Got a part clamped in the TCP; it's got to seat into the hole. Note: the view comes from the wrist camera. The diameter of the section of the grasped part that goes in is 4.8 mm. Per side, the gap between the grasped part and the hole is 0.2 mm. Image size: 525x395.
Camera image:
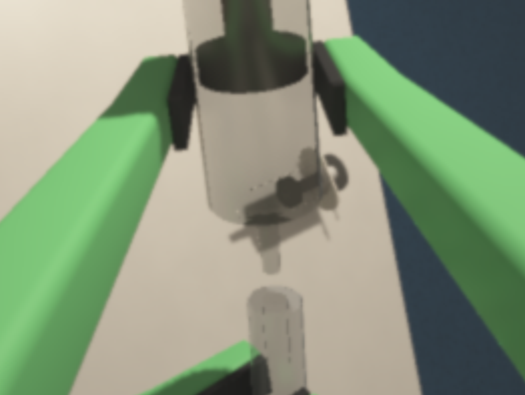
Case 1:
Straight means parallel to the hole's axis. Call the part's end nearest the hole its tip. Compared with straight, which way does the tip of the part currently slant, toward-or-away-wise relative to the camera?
Away from the camera
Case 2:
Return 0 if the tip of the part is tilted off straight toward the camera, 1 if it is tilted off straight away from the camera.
1
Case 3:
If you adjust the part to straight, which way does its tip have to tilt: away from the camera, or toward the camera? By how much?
Toward the camera, 7.4 degrees
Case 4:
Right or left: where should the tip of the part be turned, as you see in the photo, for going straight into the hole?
left
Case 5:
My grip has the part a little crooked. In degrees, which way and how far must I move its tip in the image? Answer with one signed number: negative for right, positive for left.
1.9°
